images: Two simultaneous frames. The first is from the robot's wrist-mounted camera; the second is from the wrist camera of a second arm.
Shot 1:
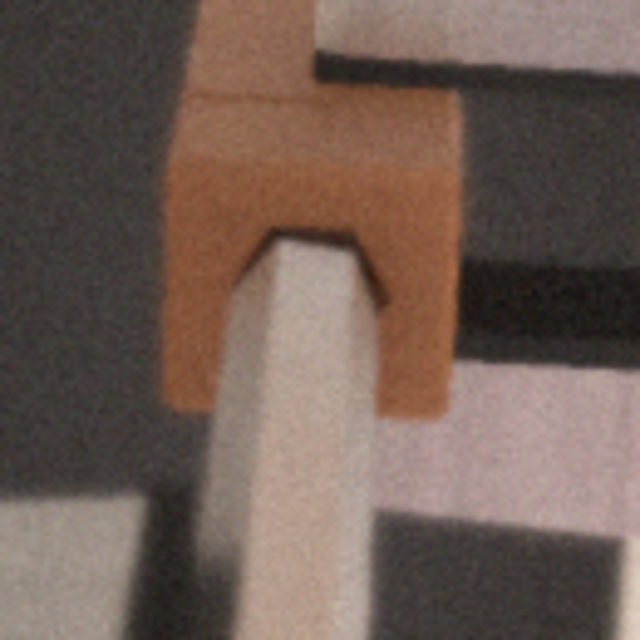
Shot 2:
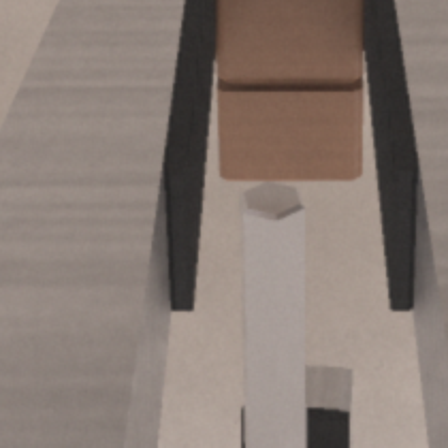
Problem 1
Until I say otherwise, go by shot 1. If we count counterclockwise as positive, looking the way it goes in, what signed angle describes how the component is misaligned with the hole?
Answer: -8.7°

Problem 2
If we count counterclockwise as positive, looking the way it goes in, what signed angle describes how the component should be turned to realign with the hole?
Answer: 8.7°

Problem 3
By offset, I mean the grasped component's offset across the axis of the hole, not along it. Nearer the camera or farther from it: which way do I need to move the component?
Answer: Farther from it.
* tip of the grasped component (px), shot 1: (304, 303)
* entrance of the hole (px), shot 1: (309, 295)
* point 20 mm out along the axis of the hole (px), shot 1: (291, 519)
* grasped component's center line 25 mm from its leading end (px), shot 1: (279, 611)
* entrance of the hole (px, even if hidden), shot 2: (290, 144)
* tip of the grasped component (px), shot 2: (271, 197)
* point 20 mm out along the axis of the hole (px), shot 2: (292, 369)
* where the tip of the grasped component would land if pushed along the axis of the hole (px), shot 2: (271, 143)
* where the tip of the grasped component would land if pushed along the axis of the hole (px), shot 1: (308, 258)
